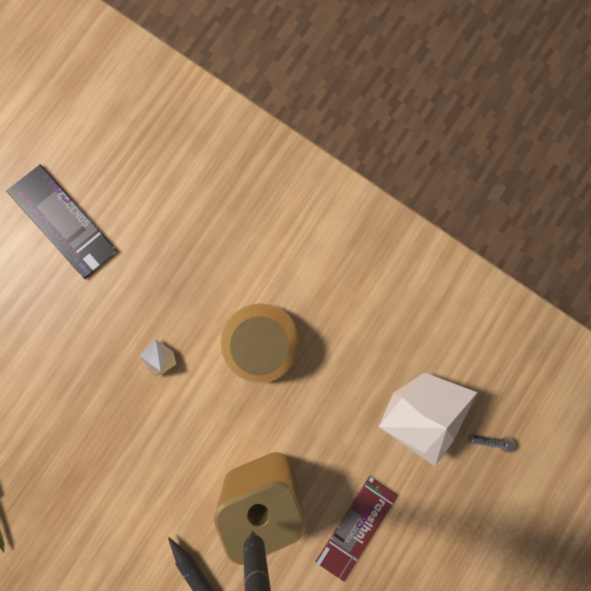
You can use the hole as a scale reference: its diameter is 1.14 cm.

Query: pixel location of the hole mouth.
(258, 515)
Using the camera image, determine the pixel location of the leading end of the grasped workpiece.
(252, 531)
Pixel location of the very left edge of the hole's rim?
(247, 514)
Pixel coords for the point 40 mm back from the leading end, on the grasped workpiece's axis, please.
(256, 577)
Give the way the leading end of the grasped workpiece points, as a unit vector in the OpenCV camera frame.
[-0.14, 0.15, 0.98]
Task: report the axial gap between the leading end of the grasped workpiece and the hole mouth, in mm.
13 mm
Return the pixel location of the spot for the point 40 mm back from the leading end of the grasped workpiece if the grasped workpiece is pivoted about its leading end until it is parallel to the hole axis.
(248, 588)
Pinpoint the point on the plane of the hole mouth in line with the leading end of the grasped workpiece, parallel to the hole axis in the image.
(253, 517)
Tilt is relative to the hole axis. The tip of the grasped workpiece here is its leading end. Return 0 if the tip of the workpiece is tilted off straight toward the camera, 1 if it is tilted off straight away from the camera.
1
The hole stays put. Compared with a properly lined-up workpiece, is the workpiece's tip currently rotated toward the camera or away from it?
The tip is rotated 6° away from the camera.
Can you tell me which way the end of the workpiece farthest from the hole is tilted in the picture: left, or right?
Right
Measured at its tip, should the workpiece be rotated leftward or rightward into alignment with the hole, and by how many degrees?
Rightward, 4°
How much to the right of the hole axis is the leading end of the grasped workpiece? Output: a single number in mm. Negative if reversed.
-2
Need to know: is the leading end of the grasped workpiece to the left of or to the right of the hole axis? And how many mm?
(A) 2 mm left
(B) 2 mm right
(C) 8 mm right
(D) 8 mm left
A
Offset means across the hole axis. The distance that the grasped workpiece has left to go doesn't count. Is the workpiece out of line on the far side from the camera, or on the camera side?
On the far side from the camera, 1 mm.
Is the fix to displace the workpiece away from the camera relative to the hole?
No
